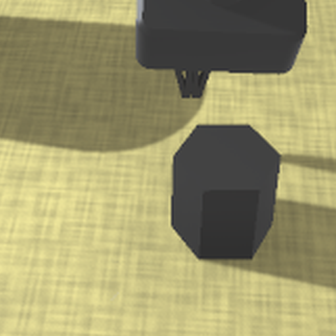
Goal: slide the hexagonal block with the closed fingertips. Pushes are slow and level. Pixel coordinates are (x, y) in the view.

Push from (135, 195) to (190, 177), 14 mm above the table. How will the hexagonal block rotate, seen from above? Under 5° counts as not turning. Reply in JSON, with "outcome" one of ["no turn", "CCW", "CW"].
{"outcome": "CW"}
